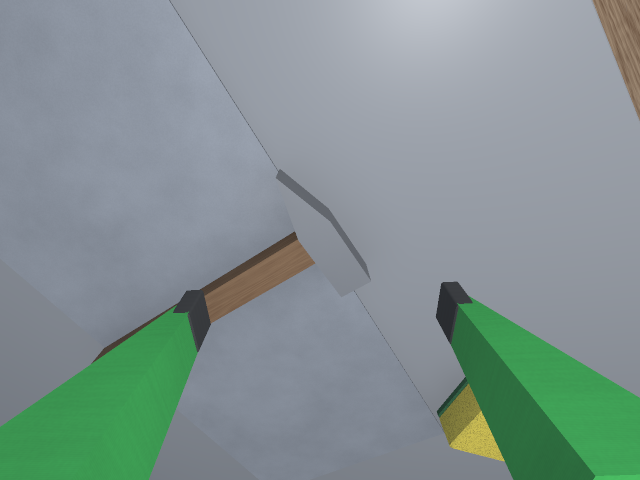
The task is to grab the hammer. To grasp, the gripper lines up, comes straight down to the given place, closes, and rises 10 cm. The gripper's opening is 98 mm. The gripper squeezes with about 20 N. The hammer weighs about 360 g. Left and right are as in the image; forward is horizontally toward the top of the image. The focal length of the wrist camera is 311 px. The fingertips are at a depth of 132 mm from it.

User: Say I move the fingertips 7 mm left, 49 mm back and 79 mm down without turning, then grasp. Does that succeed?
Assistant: No
